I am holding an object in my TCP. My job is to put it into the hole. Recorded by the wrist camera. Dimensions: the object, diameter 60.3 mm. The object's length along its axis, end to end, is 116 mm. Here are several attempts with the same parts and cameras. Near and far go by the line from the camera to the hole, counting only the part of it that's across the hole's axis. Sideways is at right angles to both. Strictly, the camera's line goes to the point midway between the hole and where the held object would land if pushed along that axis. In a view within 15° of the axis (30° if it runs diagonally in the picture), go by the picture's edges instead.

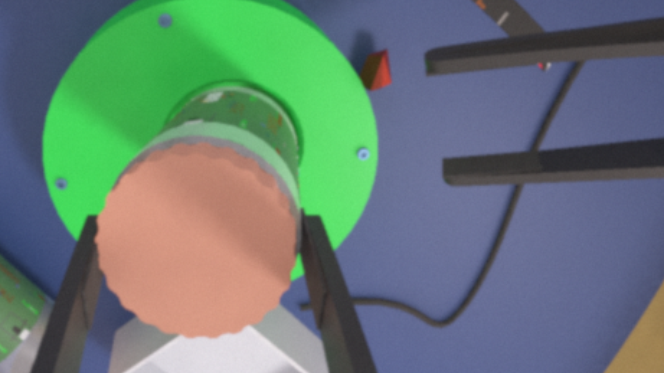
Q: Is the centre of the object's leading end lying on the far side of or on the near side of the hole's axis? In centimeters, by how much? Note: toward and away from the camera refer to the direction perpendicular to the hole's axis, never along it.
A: Near side, 0.24 cm
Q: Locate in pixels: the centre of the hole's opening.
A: (232, 148)
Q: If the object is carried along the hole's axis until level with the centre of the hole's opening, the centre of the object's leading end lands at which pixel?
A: (231, 144)
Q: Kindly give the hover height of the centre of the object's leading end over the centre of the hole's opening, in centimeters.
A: 0.65 cm

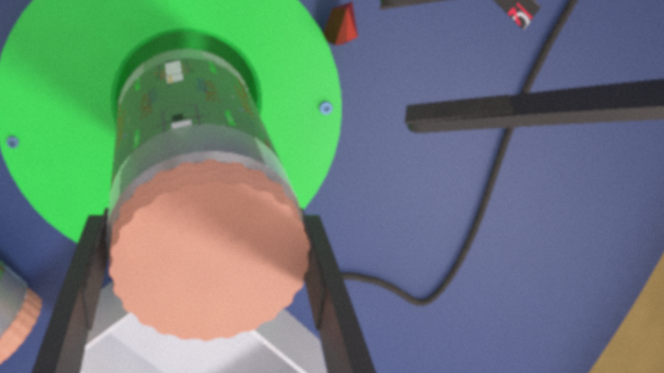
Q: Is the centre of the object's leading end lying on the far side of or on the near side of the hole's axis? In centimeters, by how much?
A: Far side, 0.33 cm
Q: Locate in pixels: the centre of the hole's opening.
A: (186, 102)
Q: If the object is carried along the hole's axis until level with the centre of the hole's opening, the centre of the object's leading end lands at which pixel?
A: (184, 109)
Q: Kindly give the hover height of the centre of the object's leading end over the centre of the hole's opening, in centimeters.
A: 0.29 cm

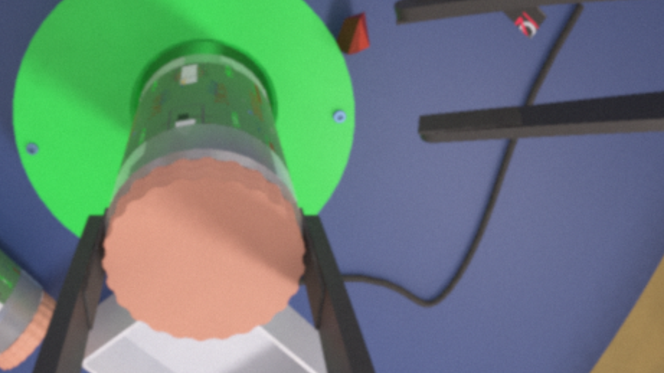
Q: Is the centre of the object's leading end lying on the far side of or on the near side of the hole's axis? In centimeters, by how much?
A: 0.00 cm
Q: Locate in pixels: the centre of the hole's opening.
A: (203, 110)
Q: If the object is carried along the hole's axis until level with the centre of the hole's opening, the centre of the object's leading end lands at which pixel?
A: (203, 110)
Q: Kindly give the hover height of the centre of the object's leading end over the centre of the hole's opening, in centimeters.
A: 0.68 cm

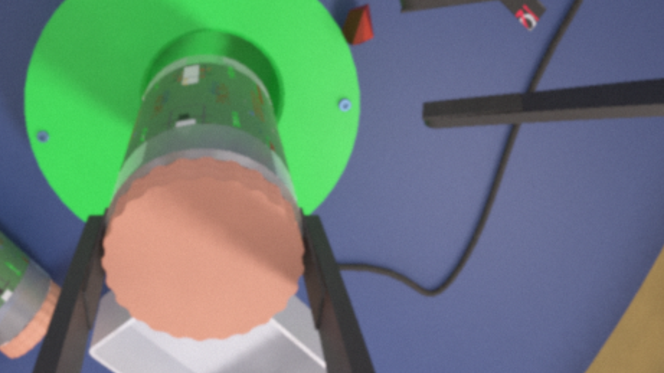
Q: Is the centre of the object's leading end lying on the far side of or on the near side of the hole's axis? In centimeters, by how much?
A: Far side, 0.34 cm
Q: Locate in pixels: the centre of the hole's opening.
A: (212, 98)
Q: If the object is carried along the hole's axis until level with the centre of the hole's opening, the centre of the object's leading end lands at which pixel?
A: (206, 105)
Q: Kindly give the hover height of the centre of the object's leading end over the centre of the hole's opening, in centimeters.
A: 1.45 cm

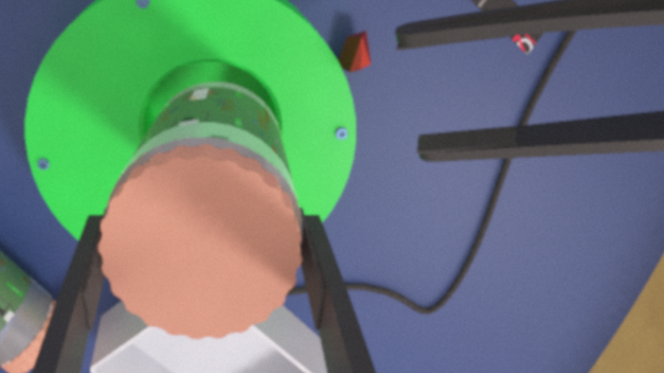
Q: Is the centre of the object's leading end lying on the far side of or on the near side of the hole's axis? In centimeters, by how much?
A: Far side, 0.33 cm
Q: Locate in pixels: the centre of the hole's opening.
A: (210, 128)
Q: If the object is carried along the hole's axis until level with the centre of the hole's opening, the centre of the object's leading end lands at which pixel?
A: (215, 134)
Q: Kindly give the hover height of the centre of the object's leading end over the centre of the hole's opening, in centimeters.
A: 1.28 cm

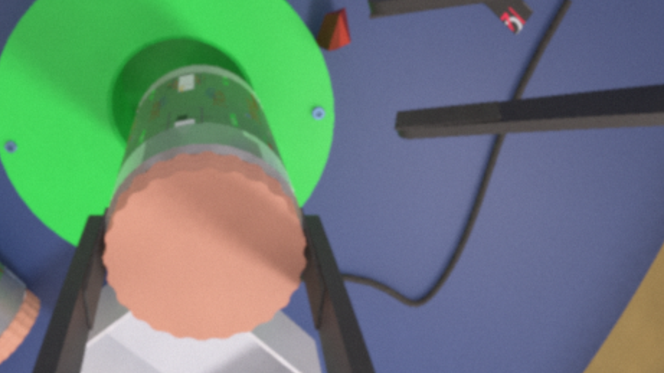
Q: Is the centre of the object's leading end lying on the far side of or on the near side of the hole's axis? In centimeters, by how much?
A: Far side, 0.72 cm
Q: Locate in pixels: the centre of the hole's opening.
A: (180, 107)
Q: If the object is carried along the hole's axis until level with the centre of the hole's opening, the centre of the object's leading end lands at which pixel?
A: (200, 123)
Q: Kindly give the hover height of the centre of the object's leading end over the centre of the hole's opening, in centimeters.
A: 0.58 cm

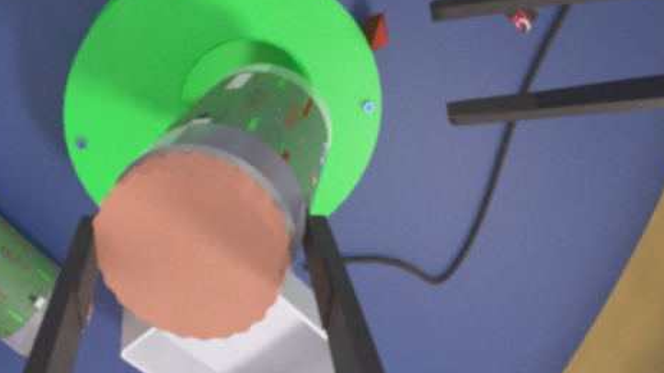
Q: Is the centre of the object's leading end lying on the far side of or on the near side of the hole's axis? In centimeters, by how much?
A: Far side, 0.18 cm
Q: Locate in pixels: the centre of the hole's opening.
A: (247, 103)
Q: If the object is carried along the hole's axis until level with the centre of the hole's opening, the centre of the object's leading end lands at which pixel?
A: (255, 103)
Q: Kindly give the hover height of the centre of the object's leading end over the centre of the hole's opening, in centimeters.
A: 3.24 cm

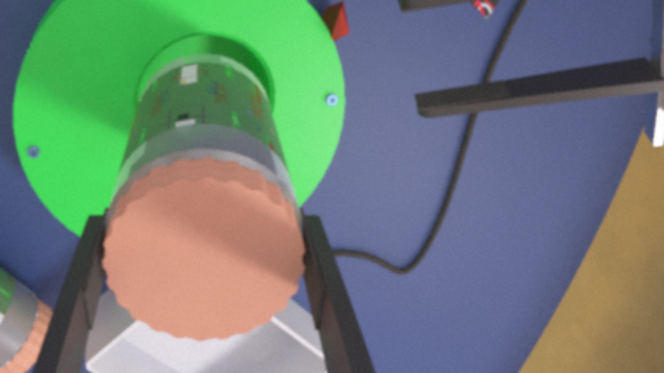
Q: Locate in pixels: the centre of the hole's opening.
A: (205, 102)
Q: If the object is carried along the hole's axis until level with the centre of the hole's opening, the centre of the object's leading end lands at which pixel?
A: (198, 104)
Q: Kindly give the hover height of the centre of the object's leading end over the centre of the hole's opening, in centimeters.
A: 1.53 cm
